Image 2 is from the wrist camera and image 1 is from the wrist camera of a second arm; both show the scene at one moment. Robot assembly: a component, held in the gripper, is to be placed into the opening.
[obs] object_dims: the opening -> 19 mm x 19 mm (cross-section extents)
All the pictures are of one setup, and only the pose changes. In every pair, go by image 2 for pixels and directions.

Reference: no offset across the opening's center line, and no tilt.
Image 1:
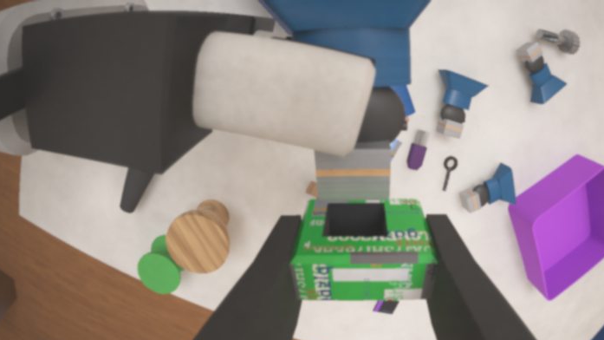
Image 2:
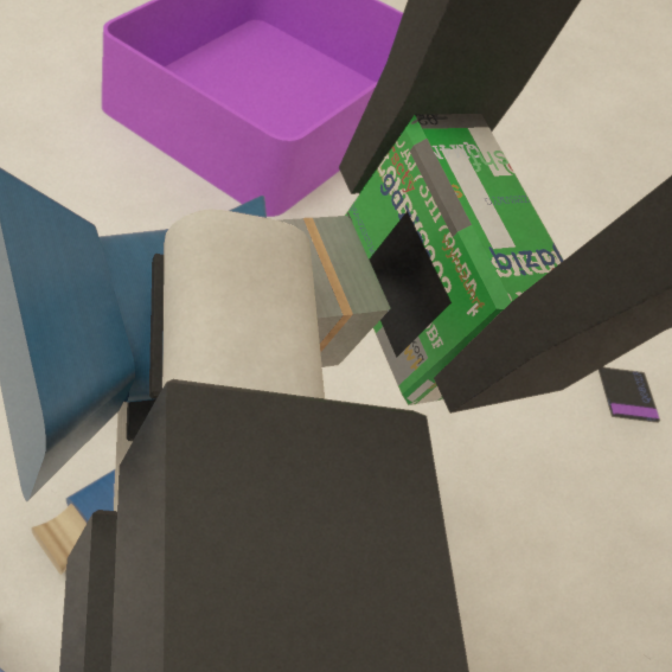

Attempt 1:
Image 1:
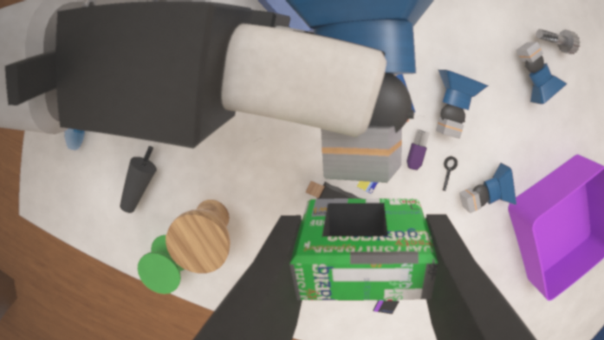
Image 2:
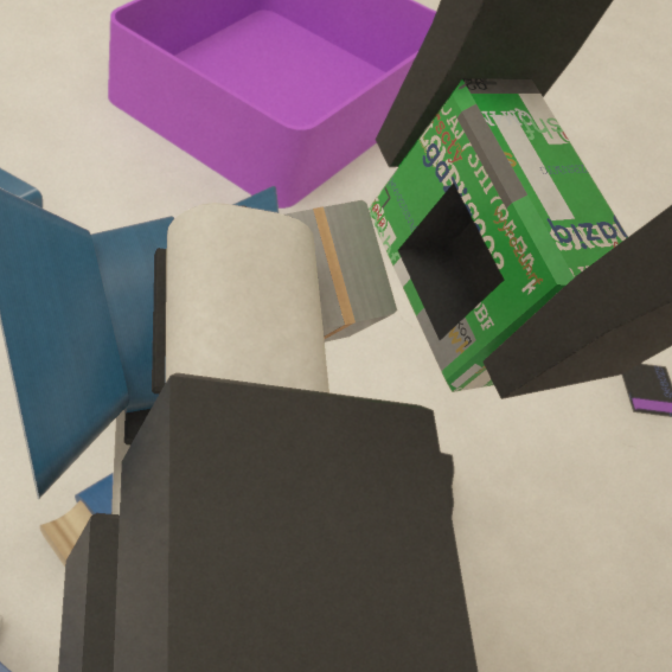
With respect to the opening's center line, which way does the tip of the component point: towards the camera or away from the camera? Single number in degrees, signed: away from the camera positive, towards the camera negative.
-8.7

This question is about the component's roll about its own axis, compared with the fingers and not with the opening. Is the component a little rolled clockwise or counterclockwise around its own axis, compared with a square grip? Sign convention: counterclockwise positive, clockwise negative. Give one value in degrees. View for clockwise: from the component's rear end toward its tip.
-17.3

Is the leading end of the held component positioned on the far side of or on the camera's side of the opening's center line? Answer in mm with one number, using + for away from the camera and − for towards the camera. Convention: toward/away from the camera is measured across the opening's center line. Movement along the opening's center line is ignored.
5.6

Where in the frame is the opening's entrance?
(446, 263)

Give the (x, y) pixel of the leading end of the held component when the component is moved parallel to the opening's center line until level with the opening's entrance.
(424, 264)

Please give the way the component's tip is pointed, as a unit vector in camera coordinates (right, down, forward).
[0.96, -0.20, 0.21]

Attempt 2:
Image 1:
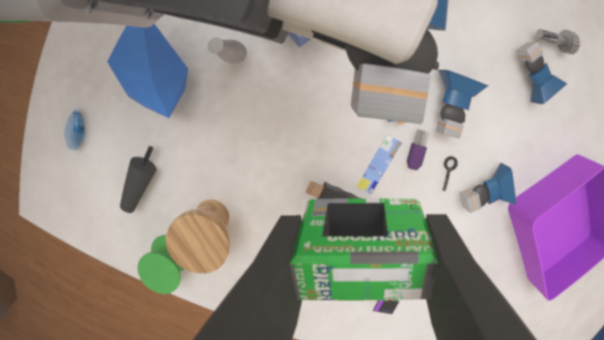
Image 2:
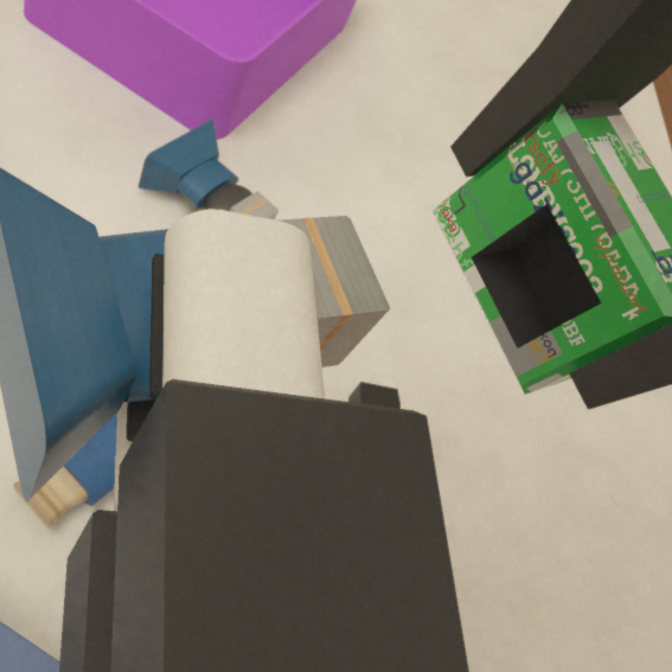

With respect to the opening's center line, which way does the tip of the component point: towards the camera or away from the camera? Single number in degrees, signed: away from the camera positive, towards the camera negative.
-8.1

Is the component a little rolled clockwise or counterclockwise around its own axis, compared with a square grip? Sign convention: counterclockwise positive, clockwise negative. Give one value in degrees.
0.0

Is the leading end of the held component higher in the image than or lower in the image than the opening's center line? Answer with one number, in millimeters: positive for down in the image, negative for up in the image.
-4.8

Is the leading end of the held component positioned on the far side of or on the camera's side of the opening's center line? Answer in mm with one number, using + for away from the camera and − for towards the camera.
14.6

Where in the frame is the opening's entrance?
(531, 278)

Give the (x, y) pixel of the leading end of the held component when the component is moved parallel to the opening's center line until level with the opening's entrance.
(461, 267)

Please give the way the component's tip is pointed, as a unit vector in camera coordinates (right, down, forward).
[0.92, -0.11, 0.37]

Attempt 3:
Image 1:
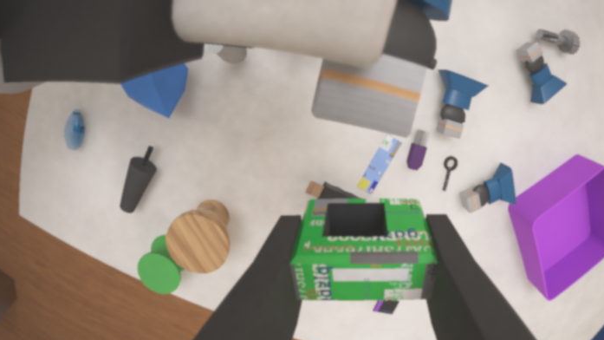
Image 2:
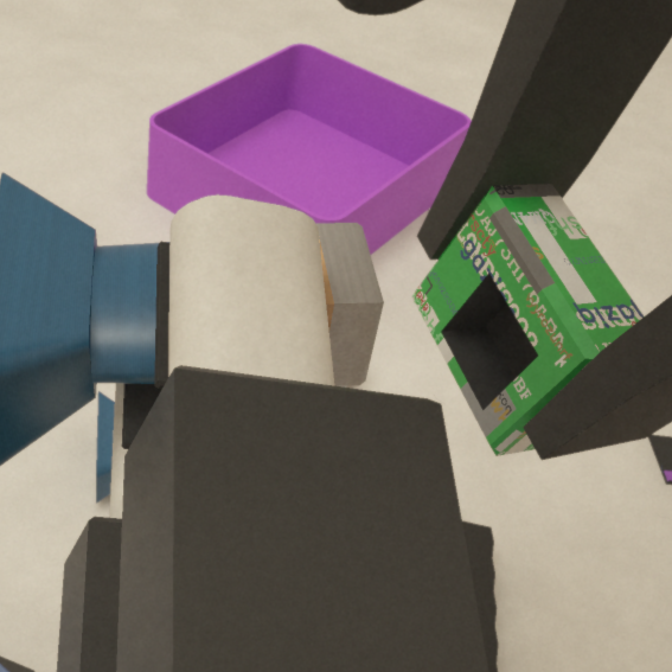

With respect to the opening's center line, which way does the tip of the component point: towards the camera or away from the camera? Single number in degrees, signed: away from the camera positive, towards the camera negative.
-19.4

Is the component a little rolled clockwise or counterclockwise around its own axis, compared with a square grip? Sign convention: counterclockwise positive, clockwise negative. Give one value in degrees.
13.4

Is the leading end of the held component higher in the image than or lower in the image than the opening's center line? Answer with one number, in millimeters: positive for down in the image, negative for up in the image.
-8.9

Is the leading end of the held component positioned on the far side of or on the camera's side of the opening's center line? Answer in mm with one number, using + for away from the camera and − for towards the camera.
-12.3

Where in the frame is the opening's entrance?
(486, 342)

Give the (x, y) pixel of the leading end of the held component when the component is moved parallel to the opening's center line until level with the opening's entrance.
(528, 289)

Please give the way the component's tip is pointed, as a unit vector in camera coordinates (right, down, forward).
[1.00, -0.03, 0.02]
